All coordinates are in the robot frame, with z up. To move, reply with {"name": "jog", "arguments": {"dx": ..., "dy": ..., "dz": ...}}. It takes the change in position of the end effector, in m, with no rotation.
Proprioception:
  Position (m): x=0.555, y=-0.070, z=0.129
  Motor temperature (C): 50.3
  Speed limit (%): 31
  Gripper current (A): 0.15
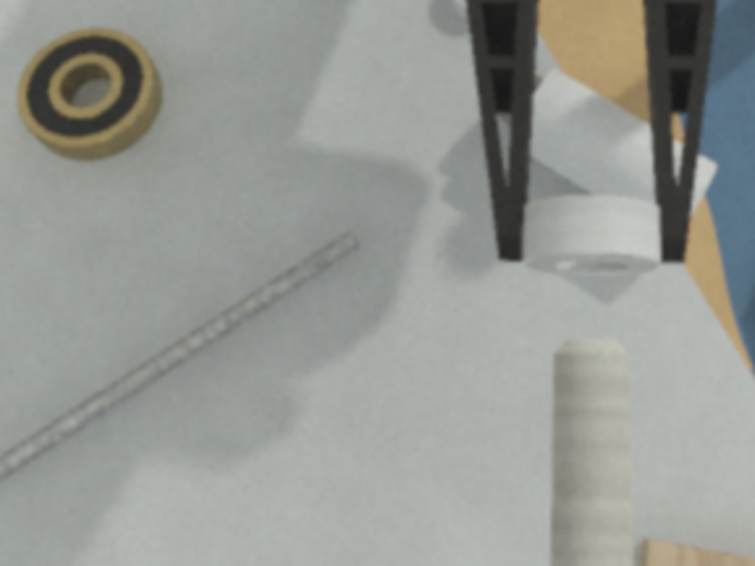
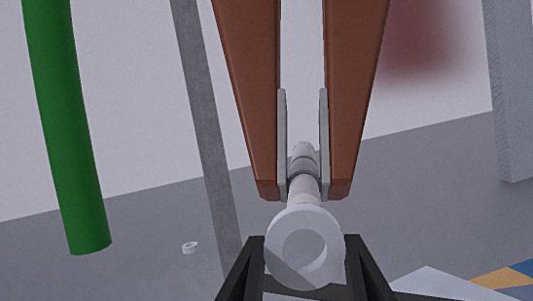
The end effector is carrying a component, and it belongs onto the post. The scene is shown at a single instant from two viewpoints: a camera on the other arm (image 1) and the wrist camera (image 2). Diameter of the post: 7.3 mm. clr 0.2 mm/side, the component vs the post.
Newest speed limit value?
31%
